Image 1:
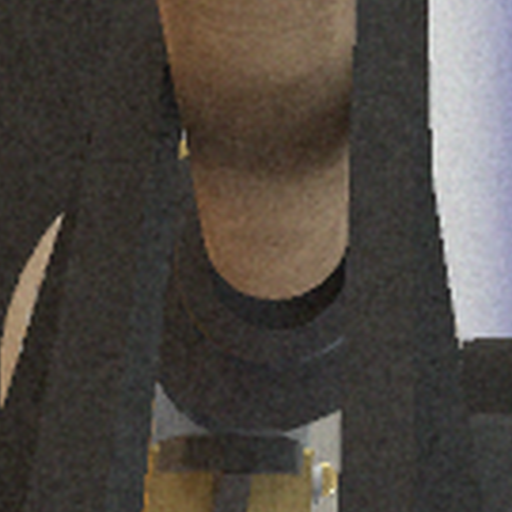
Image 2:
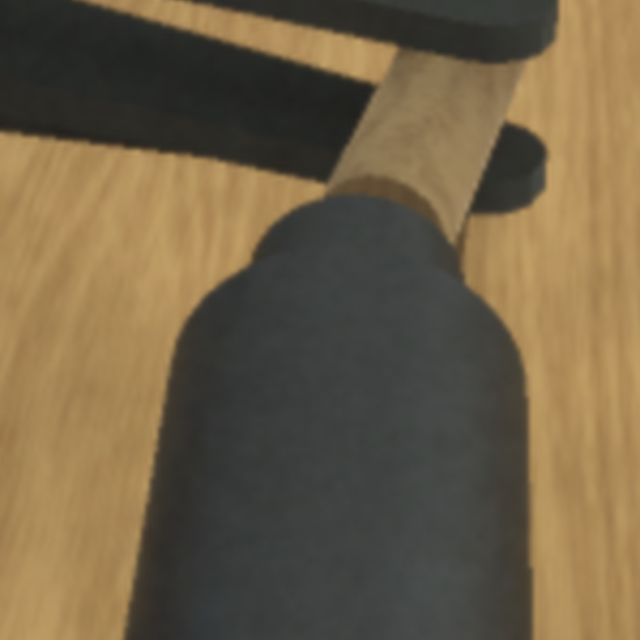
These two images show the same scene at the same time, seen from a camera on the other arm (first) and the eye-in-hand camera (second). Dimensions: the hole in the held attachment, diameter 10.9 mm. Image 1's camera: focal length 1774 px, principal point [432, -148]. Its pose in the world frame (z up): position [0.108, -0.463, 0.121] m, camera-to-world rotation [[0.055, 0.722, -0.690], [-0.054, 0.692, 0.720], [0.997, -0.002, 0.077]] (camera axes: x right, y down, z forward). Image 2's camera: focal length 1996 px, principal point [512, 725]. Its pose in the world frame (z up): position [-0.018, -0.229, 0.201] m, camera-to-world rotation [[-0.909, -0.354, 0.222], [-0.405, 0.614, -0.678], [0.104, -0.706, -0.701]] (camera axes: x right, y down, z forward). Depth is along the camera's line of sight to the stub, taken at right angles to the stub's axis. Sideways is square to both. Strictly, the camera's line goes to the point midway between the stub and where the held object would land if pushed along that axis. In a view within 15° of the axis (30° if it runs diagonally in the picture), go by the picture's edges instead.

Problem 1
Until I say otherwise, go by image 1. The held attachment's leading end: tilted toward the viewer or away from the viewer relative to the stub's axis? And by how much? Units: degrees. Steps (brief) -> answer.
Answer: Leading end at [279, 256]
50 mm back along its center line: [259, 309]
If it were straight, that would be at [291, 408]
The difference has a component of 98.6 px away from the viewer
At about 9.86 px/mm, that's 98.6 / 9.86 = 10.0 mm
Its back end leans asin(10.0 / 50) = 12° that way, so its leading end points toward the viewer
Final answer: 12° toward

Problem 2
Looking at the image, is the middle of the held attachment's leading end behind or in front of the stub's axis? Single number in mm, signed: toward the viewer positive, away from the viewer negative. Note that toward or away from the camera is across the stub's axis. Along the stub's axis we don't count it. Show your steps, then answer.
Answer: Image 1: leading end at [279, 256], stub at [276, 227]
Image 2: leading end at [357, 286], stub at [379, 240]
Let g be the gap along the axis, d the offset away from image 1's camera, and s the offset to the right in image 1
s ≈ 0.0 mm
In image 1 it looks 2.2 mm out along the axis: 0.31 g - 0.95 d = 2.2
In image 2 it looks 3.7 mm out along the axis: 0.53 g - 0.19 d - 0.82 s = 3.7
Solving: g = 7.0 mm, d = 0.0 mm
Final answer: 0.0

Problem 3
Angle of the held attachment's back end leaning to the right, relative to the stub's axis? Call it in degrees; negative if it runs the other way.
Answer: -3
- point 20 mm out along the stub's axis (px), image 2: [313, 384]
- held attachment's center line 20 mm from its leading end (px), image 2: [344, 464]
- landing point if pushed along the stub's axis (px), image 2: [378, 240]
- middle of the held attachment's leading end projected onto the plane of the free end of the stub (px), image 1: [276, 228]
